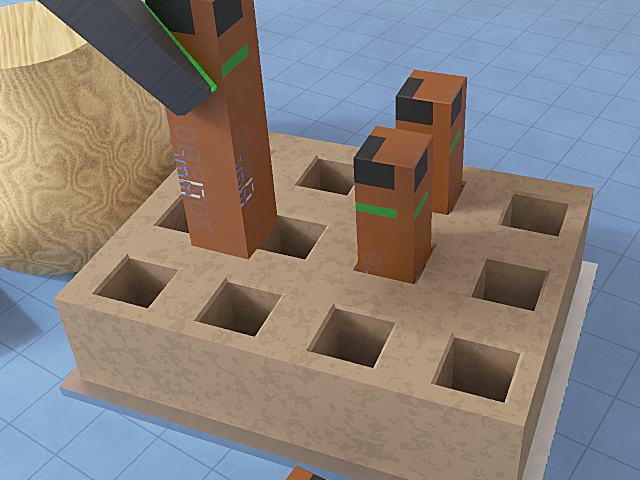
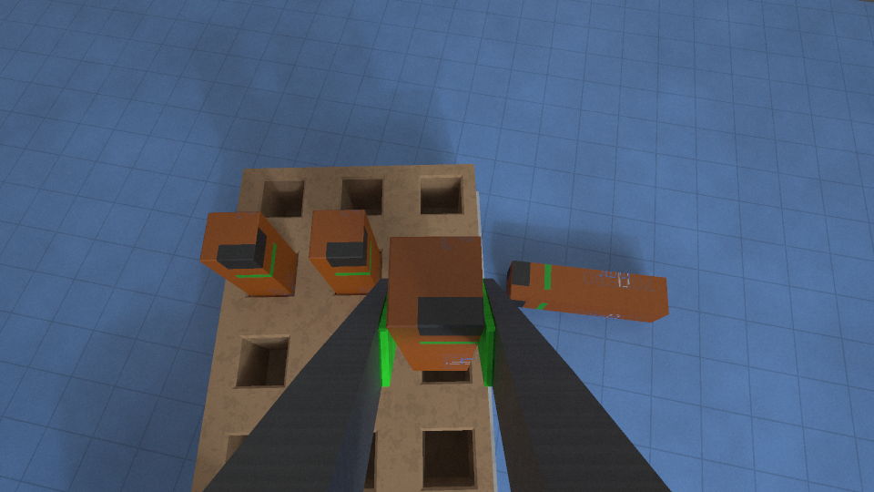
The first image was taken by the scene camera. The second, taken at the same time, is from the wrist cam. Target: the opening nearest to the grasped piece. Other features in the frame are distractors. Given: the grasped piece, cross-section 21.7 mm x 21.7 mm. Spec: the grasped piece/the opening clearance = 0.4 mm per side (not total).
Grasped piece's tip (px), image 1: (235, 234)
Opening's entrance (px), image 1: (240, 305)
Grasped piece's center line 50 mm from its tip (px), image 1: (216, 105)
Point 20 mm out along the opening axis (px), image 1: (233, 263)
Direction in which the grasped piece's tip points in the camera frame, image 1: [0.06, 0.79, 0.61]
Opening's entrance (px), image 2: (445, 356)
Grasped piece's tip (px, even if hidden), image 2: (440, 343)
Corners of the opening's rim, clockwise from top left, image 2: (421, 333), (467, 332), (470, 380), (421, 382)
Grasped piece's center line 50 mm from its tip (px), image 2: (438, 317)
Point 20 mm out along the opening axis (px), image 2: (445, 350)
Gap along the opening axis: 31.4 mm
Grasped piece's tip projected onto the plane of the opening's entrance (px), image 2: (440, 354)
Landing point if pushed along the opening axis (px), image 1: (246, 302)
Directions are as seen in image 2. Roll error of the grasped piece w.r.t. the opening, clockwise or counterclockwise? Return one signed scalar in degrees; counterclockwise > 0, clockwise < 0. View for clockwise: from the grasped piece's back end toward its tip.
-1
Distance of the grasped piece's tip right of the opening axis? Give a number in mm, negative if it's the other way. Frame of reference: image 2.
-2.5
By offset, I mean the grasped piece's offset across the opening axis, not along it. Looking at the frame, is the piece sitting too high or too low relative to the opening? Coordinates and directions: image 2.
Too high
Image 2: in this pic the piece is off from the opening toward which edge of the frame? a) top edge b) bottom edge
a
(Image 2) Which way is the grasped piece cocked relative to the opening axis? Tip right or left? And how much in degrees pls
Right, 1 degree
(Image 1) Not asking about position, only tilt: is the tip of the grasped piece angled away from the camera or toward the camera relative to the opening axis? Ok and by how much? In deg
Toward, 1 degree
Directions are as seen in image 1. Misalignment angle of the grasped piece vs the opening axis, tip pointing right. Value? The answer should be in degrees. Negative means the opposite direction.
0
